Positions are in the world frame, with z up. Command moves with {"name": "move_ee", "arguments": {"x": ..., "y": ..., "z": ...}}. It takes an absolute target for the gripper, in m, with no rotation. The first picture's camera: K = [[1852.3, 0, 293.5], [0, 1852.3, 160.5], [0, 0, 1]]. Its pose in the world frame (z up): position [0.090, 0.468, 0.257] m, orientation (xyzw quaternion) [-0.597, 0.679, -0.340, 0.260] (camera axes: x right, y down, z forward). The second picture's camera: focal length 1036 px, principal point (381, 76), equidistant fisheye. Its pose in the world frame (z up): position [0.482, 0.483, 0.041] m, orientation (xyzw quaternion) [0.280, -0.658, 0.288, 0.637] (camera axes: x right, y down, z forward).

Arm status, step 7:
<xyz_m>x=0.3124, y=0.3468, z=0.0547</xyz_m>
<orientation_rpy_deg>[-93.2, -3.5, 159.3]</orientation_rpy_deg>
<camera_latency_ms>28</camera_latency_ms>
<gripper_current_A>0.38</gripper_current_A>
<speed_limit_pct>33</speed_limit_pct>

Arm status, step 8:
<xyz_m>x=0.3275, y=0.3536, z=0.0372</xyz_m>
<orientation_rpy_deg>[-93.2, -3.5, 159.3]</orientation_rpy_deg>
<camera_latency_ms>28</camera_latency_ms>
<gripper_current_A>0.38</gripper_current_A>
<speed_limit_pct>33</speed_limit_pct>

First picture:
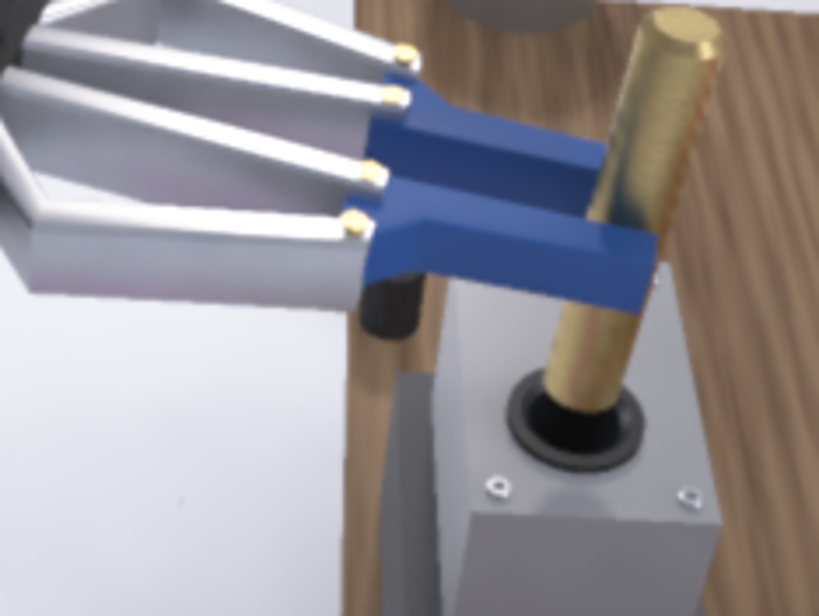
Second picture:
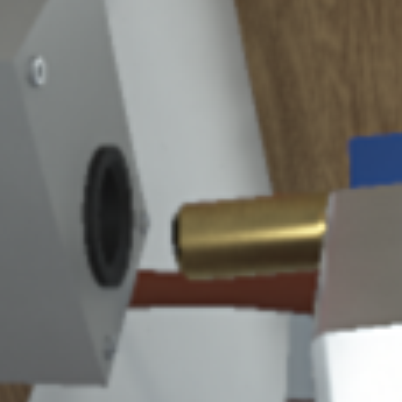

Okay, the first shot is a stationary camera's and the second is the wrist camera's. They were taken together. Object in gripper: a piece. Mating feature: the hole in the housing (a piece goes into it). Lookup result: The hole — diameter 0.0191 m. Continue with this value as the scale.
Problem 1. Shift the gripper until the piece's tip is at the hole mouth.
{"name": "move_ee", "arguments": {"x": 0.3322, "y": 0.3510, "z": 0.0252}}
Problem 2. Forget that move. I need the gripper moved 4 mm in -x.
{"name": "move_ee", "arguments": {"x": 0.3235, "y": 0.3536, "z": 0.0372}}
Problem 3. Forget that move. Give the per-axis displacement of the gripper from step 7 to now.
x=0.0151, y=0.0068, z=-0.0175
